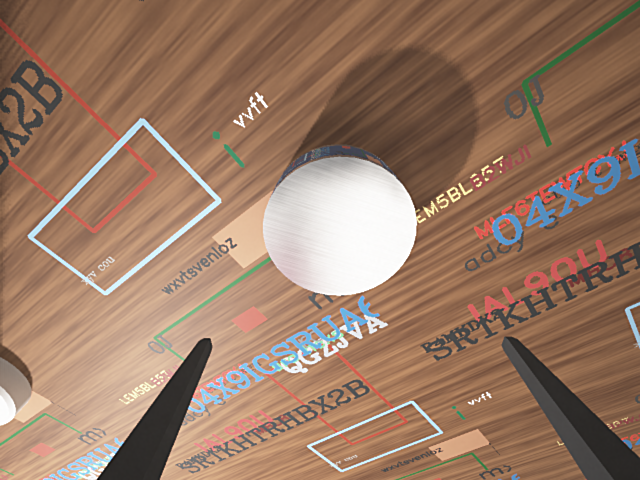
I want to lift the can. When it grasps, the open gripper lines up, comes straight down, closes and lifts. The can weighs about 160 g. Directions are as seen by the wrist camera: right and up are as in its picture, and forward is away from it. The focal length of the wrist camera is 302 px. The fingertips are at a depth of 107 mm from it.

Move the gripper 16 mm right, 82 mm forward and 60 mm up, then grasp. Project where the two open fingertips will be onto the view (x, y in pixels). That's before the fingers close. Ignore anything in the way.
(283, 202) and (448, 200)

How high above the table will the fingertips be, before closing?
7 mm

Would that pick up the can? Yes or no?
No

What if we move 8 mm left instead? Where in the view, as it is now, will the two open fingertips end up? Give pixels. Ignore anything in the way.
(188, 342) and (478, 340)

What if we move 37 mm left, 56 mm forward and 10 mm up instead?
(179, 289) and (370, 287)

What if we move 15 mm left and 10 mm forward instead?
(182, 333) and (448, 332)

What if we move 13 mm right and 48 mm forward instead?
(270, 310) and (471, 309)

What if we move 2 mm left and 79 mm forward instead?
(253, 299) and (420, 297)

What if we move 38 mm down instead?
(211, 449) and (502, 449)
